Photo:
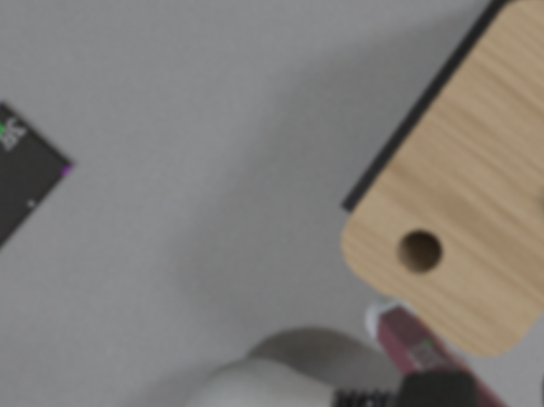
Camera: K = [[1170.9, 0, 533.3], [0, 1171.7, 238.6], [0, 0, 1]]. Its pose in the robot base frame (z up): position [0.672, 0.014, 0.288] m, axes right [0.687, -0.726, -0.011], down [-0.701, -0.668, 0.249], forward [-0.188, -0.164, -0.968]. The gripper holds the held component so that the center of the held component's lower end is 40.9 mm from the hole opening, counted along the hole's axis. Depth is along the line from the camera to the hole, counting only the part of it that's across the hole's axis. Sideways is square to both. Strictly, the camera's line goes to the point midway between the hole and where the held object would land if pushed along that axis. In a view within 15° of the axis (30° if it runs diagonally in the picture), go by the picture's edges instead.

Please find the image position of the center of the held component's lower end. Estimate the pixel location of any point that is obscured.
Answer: (388, 317)
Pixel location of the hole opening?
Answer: (420, 252)
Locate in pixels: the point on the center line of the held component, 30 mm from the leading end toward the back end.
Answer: (423, 358)
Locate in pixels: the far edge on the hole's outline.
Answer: (411, 272)
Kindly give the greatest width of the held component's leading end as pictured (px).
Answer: 35 px
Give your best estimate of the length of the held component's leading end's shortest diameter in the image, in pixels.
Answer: 33 px
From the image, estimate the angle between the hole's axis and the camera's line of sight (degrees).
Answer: 16°
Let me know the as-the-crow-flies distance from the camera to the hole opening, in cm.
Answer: 23.5 cm
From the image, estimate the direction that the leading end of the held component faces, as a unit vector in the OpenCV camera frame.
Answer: [-0.28, -0.13, 0.95]
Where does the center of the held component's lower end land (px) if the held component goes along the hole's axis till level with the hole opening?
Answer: (415, 252)
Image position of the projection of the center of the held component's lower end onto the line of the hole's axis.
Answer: (394, 316)
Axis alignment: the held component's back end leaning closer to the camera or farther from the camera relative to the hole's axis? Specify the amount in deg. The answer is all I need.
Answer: closer, 13°
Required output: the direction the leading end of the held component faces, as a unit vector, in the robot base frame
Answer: [-0.28, 0.14, -0.95]
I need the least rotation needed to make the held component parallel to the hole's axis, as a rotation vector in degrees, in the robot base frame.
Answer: [-8, -17, 0]
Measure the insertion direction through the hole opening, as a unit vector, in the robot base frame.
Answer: [0.00, 0.00, -1.00]
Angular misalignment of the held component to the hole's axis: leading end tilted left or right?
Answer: left
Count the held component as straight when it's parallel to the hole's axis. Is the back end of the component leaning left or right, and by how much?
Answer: Right, 13°
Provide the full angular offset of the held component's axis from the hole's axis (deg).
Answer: 18°
